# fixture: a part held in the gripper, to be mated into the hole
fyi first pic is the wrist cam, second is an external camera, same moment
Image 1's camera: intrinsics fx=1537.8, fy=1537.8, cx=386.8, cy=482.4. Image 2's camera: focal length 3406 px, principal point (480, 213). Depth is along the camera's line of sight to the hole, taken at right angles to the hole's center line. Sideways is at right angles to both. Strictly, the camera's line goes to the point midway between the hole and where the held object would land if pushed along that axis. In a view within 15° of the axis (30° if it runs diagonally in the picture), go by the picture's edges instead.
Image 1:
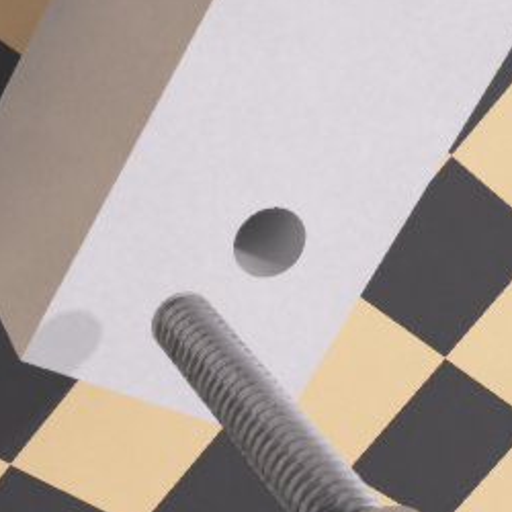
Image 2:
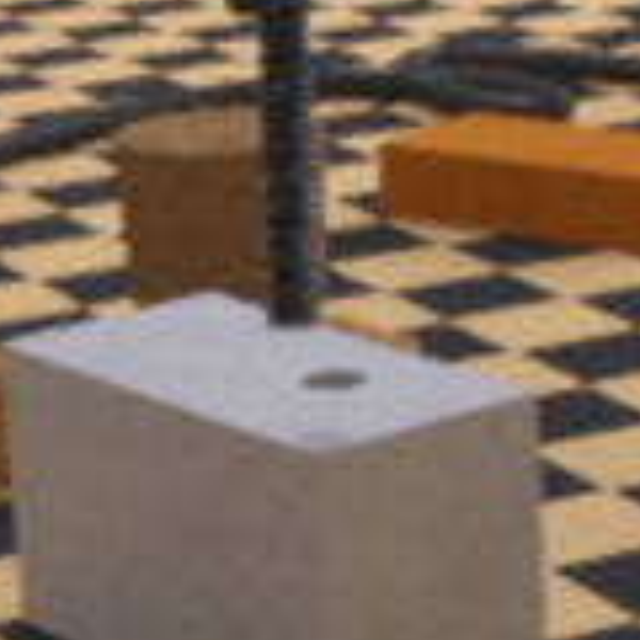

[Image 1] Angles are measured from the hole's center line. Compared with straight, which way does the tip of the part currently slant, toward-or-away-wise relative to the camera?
Toward the camera
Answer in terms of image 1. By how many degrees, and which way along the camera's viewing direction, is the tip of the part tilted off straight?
2.0° toward the camera
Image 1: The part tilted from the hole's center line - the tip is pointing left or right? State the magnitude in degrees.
Left, 3.2°
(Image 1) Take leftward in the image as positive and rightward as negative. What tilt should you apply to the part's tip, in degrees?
-3.2°
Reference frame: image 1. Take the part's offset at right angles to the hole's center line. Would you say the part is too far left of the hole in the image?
Yes
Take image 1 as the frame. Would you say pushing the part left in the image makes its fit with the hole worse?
Yes
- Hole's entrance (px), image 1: (269, 243)
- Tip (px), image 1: (181, 319)
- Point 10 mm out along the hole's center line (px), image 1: (309, 291)
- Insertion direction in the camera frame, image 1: [-0.41, -0.55, 0.72]
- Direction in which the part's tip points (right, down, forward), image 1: [-0.47, -0.54, 0.70]
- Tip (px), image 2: (293, 325)
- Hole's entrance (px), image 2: (333, 380)
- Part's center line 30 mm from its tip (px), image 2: (284, 38)
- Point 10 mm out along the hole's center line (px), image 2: (328, 290)
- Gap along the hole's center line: 9.5 mm
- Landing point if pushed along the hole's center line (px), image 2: (298, 413)
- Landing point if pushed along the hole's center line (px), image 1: (149, 271)
